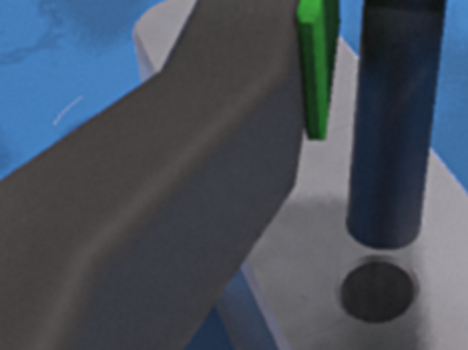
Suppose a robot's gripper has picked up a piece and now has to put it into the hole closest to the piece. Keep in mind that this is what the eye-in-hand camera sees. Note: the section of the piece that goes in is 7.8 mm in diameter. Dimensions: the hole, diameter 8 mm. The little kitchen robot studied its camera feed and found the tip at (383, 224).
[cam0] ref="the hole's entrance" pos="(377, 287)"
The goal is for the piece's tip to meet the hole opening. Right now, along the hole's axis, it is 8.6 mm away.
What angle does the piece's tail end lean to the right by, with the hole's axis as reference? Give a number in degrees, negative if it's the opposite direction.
+6

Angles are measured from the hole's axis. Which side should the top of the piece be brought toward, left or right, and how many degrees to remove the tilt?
Left, 6°

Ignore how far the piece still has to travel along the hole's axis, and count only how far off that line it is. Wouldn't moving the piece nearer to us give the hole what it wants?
Yes

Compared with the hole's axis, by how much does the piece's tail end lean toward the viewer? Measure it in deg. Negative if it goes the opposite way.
-6

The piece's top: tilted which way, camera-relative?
Away from the camera.

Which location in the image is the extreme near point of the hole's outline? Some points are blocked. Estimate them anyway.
(378, 319)

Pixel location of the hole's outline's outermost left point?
(339, 289)

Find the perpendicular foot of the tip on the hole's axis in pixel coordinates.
(375, 230)

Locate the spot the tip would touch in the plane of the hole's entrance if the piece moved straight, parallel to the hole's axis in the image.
(384, 281)
